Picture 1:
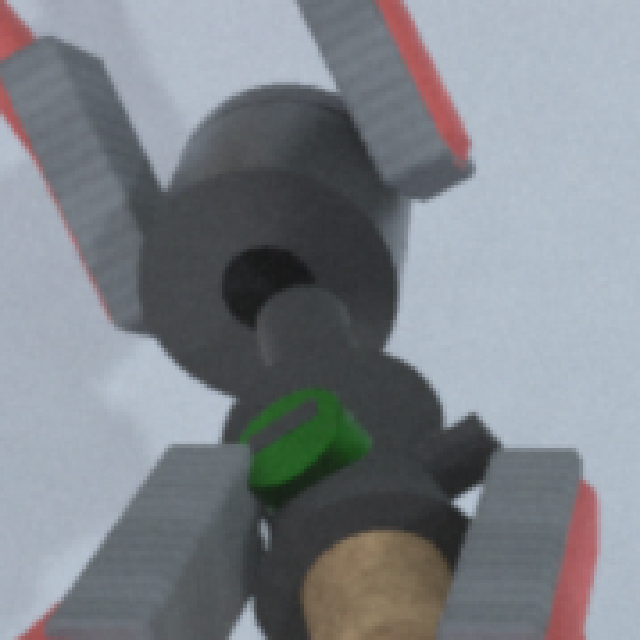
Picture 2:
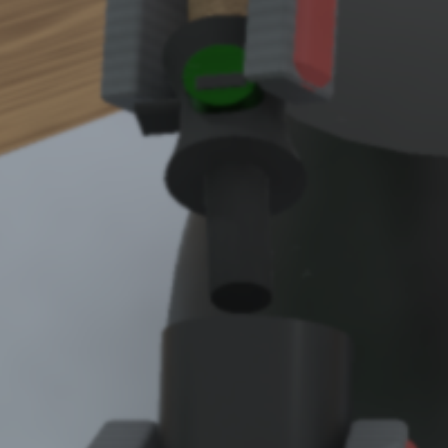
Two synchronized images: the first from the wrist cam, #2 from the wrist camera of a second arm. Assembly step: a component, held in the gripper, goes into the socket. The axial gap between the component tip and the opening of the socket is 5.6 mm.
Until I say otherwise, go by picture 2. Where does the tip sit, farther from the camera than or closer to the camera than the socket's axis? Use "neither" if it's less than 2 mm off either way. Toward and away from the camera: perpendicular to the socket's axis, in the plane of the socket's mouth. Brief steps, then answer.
Picture 2: tip at (241, 298), socket at (258, 340)
Picture 1: tip at (302, 323), socket at (269, 290)
Let g be the gap along the axis, d the offset away from picture 2's camera, and s the offset to the right in picture 2
s ≈ -2.1 mm
In picture 2 it looks 4.8 mm out along the axis: 0.97 g - 0.24 d = 4.8
In picture 1 it looks 3.3 mm across the axis (right is positive): 0.86 d - 0.51 s = 3.3
Solving: g = 5.6 mm, d = 2.6 mm
Final answer: farther

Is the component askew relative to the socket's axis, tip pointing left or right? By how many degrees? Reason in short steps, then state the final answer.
Tip at (241, 298)
30 mm back along its center line: (232, 92)
If it were straight, that would be at (248, 55)
The difference has a component of 16.0 px left
At about 8.36 px/mm, that's 16.0 / 8.36 = 1.9 mm
Its rear end leans asin(1.9 / 30) = 4° that way, so its tip points right
Final answer: right, 4°

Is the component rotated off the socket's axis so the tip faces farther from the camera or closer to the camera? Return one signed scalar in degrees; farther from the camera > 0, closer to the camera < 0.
-16
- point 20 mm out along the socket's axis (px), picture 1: (240, 392)
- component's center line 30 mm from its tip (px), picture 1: (365, 547)
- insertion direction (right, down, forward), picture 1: [-0.10, -0.49, 0.87]
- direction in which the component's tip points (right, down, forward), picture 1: [-0.31, -0.61, 0.73]
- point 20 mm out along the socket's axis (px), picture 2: (263, 172)
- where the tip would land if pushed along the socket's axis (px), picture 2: (240, 344)
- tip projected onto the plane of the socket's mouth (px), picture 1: (308, 296)

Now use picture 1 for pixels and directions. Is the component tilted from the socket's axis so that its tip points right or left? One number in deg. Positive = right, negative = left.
-15

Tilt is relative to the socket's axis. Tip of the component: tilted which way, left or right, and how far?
15° to the left

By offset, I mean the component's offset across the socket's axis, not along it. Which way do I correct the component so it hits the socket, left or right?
left

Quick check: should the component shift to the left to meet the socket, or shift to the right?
It should shift to the left.

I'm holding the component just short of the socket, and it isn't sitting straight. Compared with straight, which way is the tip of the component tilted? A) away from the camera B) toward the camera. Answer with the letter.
B

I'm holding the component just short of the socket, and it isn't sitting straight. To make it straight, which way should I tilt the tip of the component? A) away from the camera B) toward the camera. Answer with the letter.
A
